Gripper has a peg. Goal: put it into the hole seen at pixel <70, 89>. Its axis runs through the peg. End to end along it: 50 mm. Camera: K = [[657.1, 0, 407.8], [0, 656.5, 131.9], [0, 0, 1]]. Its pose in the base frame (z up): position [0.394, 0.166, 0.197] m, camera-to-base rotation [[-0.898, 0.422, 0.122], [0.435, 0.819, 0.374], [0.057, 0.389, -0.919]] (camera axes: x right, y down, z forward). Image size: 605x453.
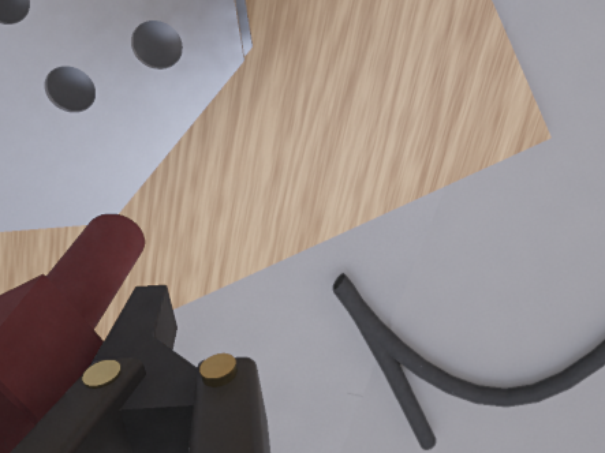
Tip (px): (115, 238)
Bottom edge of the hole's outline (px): (75, 112)
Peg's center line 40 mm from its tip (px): (7, 391)
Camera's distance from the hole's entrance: 20.5 cm
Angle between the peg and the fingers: 0.0 degrees
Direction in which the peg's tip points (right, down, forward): [-0.02, -0.40, 0.92]
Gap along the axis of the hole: 62 mm
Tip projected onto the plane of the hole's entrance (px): (191, 122)

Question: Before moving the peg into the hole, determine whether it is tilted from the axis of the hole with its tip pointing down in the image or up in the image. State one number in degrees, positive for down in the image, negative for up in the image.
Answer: -0.5

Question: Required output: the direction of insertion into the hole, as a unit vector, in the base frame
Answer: [0.00, 0.00, -1.00]

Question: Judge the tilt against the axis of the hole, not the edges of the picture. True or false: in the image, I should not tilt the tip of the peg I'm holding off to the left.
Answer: False

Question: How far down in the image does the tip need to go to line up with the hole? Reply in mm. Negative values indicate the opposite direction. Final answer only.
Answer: -10

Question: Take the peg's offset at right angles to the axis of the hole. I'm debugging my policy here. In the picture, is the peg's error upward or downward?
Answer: Downward

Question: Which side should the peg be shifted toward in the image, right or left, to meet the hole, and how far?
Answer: Left, 32 mm

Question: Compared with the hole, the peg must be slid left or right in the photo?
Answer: Left

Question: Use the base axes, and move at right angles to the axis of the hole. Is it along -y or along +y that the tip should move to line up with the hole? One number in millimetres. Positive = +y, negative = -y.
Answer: -23

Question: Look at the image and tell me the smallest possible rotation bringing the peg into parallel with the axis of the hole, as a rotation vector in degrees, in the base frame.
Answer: [0, -2, 0]
